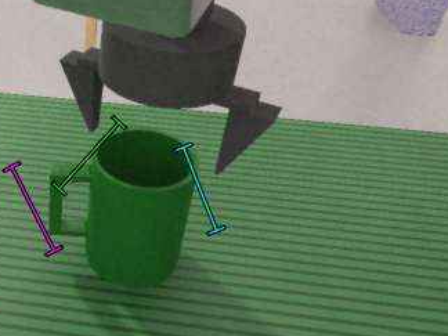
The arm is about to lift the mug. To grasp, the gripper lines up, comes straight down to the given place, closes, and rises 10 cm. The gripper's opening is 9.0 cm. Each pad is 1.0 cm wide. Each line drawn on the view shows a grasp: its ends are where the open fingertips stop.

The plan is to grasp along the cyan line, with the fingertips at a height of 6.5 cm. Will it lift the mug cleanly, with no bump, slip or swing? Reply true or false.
false
